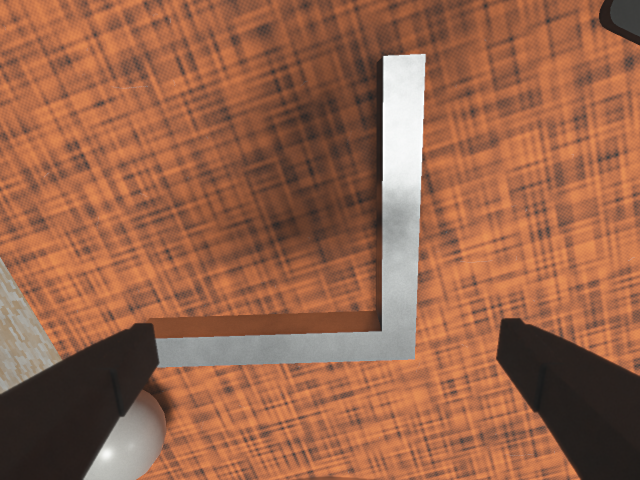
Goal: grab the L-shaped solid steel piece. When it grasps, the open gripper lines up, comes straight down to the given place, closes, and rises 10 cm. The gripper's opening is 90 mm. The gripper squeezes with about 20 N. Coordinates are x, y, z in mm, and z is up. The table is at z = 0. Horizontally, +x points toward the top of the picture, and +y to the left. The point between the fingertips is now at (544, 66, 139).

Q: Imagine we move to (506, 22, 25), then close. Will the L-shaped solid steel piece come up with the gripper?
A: No.

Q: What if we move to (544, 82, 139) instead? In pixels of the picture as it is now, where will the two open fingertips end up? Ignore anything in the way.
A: (95, 343) and (435, 338)

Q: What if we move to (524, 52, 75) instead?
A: (252, 302) and (461, 299)

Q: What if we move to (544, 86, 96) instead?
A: (148, 279) and (393, 276)

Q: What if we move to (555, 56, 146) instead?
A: (178, 318) and (558, 313)

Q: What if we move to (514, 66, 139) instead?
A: (169, 432) and (483, 429)
